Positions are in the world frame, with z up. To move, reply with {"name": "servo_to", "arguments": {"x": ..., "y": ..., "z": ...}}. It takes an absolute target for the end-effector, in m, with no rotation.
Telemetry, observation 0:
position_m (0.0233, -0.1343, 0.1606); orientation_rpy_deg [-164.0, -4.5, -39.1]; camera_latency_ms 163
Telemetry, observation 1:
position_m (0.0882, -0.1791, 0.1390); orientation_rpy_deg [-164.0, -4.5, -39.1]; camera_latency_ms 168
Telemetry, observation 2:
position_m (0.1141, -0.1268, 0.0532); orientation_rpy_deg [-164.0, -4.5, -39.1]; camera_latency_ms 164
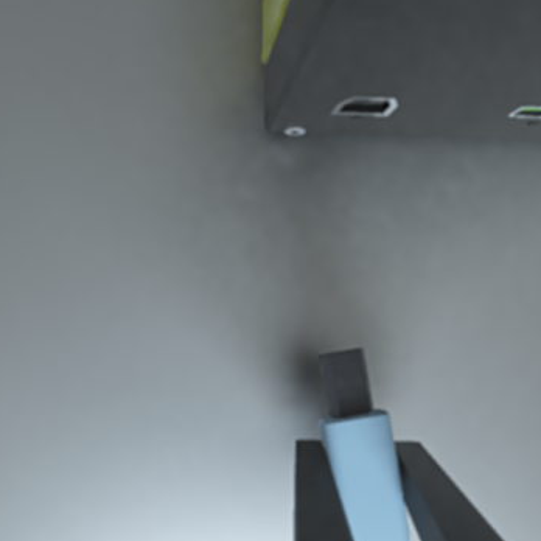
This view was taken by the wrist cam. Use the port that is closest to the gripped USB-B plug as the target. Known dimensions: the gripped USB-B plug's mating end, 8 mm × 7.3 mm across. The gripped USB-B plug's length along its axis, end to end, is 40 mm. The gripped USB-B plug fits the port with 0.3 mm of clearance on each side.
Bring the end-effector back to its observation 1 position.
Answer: {"name": "servo_to", "arguments": {"x": 0.0882, "y": -0.1791, "z": 0.1390}}
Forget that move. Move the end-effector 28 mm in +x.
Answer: {"name": "servo_to", "arguments": {"x": 0.1421, "y": -0.1268, "z": 0.0532}}
